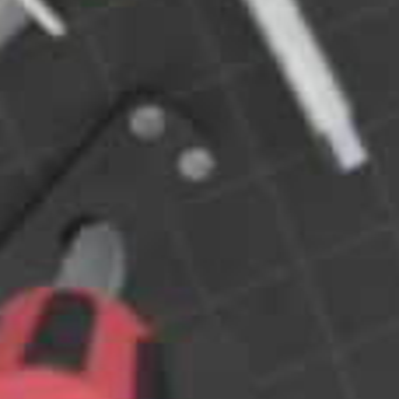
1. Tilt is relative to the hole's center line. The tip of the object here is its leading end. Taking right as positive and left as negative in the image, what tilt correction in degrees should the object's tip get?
-3°
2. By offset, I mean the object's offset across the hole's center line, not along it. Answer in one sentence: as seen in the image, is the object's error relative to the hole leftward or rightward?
Its error is rightward.
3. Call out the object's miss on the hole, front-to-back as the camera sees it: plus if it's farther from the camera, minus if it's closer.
-3.5 mm
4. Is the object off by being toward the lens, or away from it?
Toward the lens, 3.5 mm.
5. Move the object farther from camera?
Yes
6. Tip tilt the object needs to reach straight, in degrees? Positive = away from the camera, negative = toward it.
-7°
